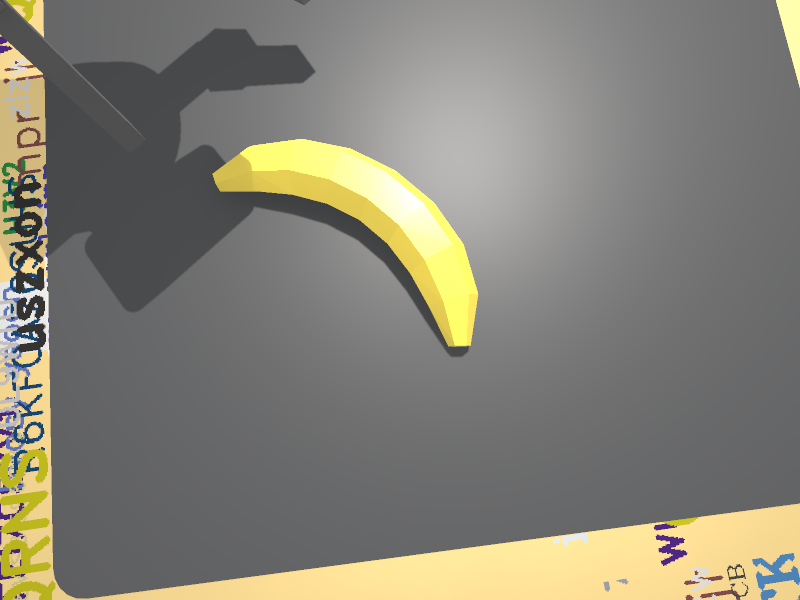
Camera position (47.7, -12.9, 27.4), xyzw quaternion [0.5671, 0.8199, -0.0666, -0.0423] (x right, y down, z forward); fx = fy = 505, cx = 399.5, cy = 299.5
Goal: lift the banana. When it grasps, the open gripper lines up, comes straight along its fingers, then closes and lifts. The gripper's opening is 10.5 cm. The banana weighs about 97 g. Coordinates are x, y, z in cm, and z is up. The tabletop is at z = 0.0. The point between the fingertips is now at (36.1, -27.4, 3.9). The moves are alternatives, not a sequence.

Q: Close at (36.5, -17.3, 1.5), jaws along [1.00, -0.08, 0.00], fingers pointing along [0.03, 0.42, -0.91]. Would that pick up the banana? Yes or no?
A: Yes

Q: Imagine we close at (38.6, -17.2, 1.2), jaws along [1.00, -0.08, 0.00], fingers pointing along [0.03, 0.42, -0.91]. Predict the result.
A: It's held firmly, and lifts cleanly.

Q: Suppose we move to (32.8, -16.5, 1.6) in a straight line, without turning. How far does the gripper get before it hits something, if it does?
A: About 6.1 cm

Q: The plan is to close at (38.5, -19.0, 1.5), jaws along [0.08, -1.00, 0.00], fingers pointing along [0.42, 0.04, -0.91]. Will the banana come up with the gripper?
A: No

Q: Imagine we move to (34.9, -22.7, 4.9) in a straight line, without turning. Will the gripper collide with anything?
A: No.

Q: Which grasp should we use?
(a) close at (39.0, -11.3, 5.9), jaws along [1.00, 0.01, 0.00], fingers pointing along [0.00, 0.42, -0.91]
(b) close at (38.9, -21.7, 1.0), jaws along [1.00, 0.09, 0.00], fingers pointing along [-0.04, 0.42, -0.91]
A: (b)
